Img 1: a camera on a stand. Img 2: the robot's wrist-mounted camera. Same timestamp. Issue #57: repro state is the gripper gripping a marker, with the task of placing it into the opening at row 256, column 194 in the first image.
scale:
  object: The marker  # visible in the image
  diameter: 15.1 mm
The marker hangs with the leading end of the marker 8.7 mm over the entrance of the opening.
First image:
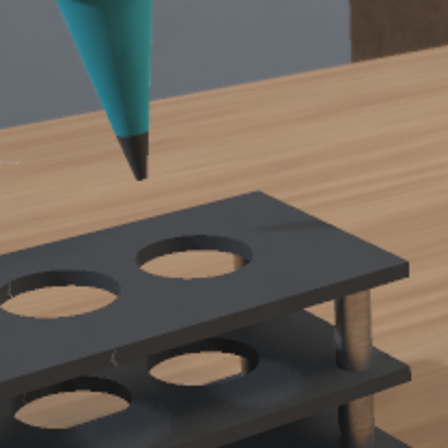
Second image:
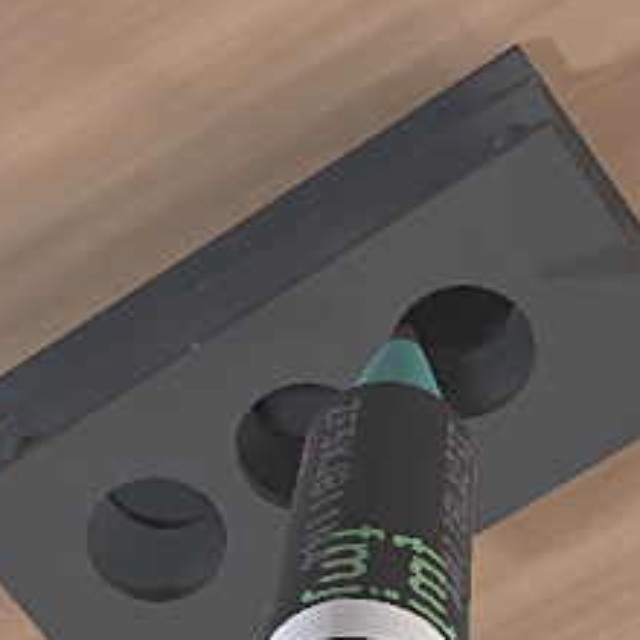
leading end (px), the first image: (141, 178)
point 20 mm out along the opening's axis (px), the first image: (183, 109)
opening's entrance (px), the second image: (462, 352)
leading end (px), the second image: (405, 331)
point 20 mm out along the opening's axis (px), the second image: (478, 442)
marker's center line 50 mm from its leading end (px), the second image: (370, 608)
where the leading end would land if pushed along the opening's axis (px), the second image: (401, 296)
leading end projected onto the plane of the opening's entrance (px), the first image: (147, 239)
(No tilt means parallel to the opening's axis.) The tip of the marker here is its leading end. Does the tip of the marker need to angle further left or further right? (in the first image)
Further left
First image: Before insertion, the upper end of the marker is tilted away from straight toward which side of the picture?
Left
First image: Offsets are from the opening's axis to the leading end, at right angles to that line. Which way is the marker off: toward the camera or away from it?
Away from the camera, 7.0 mm.
